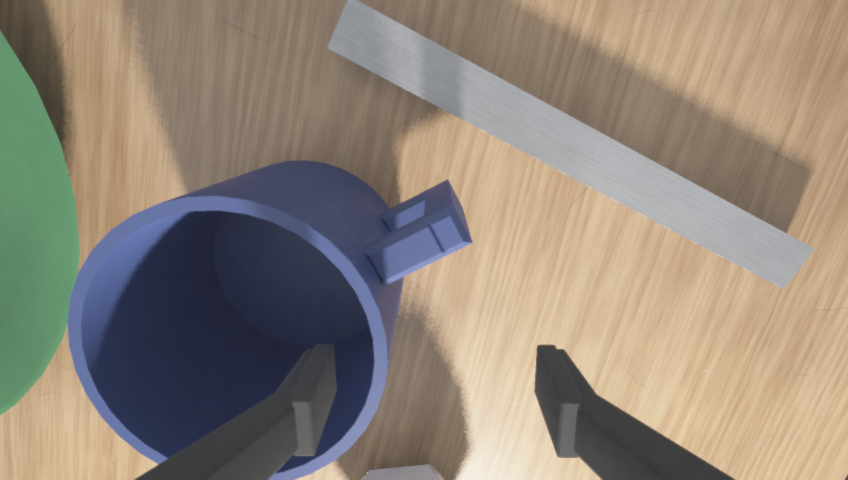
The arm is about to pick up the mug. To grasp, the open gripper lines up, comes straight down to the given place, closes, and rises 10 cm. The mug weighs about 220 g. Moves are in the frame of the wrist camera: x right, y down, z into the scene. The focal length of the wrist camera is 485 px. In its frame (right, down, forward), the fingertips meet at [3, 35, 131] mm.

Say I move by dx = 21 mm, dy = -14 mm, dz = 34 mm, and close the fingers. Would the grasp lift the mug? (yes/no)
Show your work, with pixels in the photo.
Open fingertips: [415, 301] and [574, 301]
Their height above the table: 42 mm
Way in: a finger hits the mug at [385, 379].
Answer: no
